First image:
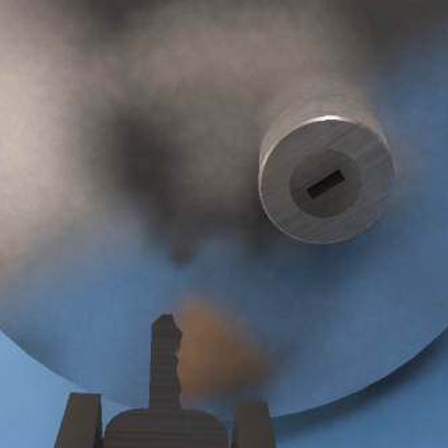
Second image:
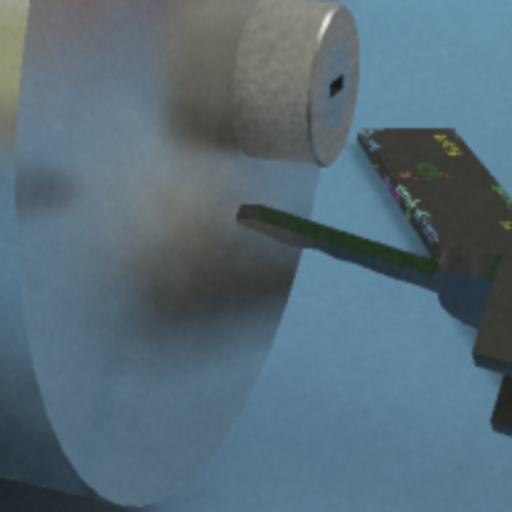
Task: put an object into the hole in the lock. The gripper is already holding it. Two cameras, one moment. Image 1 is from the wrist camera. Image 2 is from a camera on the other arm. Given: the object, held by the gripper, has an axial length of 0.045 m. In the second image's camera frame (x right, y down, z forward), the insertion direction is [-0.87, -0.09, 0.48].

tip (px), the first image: [167, 318]
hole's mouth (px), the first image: [325, 184]
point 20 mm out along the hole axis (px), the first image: [333, 240]
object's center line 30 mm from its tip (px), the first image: [166, 438]
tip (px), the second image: [239, 213]
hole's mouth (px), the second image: [336, 86]
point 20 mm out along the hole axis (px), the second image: [483, 103]
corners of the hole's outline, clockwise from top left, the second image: [329, 83], [343, 72], [342, 88], [328, 99]
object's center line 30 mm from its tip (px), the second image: [485, 293]
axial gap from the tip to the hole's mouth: 0.4 mm
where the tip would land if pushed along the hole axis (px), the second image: [236, 213]
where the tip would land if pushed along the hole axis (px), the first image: [167, 317]
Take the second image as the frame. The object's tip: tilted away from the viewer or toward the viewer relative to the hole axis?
toward
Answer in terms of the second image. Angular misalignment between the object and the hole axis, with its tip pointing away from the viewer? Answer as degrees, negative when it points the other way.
-3
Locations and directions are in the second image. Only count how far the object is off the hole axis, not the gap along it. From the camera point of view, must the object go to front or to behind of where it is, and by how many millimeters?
To behind, 34.8 mm
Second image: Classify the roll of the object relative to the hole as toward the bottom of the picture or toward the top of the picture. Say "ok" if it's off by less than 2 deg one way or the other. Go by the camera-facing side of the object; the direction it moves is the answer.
up
